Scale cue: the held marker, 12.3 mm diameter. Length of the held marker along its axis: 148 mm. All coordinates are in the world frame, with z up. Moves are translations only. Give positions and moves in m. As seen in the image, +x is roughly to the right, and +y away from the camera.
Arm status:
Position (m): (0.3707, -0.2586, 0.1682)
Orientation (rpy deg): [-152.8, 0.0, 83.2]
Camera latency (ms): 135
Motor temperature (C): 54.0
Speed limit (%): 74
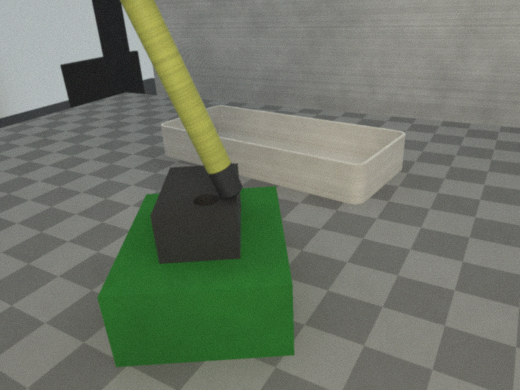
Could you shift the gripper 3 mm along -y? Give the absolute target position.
(0.3707, -0.2616, 0.1682)
